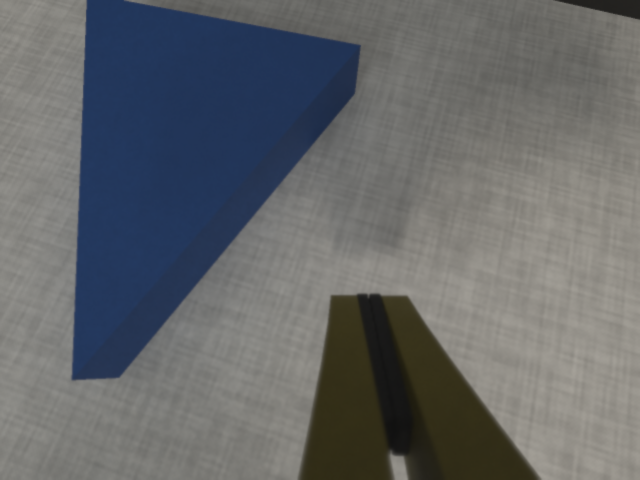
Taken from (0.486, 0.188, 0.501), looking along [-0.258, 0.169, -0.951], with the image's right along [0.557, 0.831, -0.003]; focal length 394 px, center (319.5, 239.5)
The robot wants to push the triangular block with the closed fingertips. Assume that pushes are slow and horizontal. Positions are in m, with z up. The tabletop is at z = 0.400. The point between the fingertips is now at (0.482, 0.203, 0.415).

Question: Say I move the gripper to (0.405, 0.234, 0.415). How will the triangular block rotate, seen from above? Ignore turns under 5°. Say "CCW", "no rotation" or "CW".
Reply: CCW
